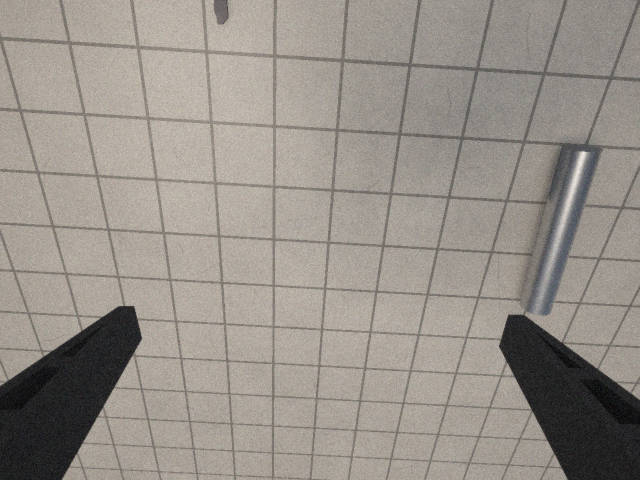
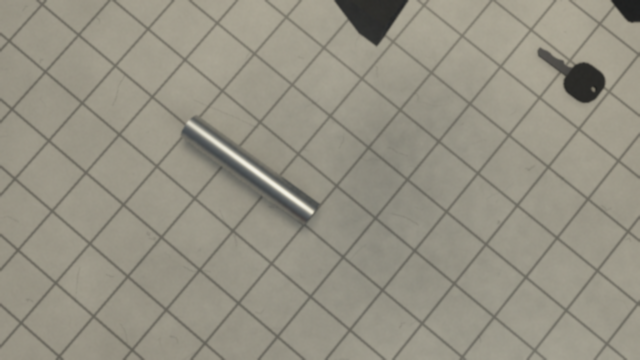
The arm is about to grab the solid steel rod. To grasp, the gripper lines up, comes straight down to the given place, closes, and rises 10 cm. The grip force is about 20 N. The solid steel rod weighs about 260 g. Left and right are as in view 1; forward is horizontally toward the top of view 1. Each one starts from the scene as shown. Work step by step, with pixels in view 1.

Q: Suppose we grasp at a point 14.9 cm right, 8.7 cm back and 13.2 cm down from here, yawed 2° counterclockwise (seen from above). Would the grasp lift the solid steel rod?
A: Open fingertips: (454, 306) and (608, 306)
Their height above the table: 0.5 cm
Way in: clear.
The fingers overlap it by 1.5 cm from their tips.
Width at the pads: 1.9 cm
Once gripped, the pads press on it head-on.
Weight: about 260 g
Center of mass: (556, 235), 5.5 cm horizontally from the middle of where it's gripped
The pads can hold that.
Answer: Yes.

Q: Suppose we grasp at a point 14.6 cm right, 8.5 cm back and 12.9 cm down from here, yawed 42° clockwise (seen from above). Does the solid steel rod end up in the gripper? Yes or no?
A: Open fingertips: (483, 261) and (571, 348)
Their height above the table: 0.8 cm
Way in: clear.
The fingers overlap it by 1.2 cm from their tips.
They meet a corner or a slope.
That's too steep for friction to hold.
Answer: No

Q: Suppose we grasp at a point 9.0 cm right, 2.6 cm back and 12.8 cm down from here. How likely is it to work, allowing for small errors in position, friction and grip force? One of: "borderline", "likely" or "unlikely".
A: Open fingertips: (378, 229) and (550, 233)
Their height above the table: 0.9 cm
Way in: a finger hits the solid steel rod at (563, 249).
Answer: unlikely

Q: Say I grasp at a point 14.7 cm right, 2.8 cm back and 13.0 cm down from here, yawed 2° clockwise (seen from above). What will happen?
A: Open fingertips: (468, 228) and (637, 238)
Their height above the table: 0.7 cm
Way in: clear.
The fingers overlap it by 1.2 cm from their tips.
Width at the pads: 1.9 cm
Once gripped, the pads press on it head-on.
Weight: about 260 g
Center of mass: (556, 235), 0.0 cm horizontally from the middle of where it's gripped
The pads can hold that.
Answer: It's held firmly, and lifts cleanly.
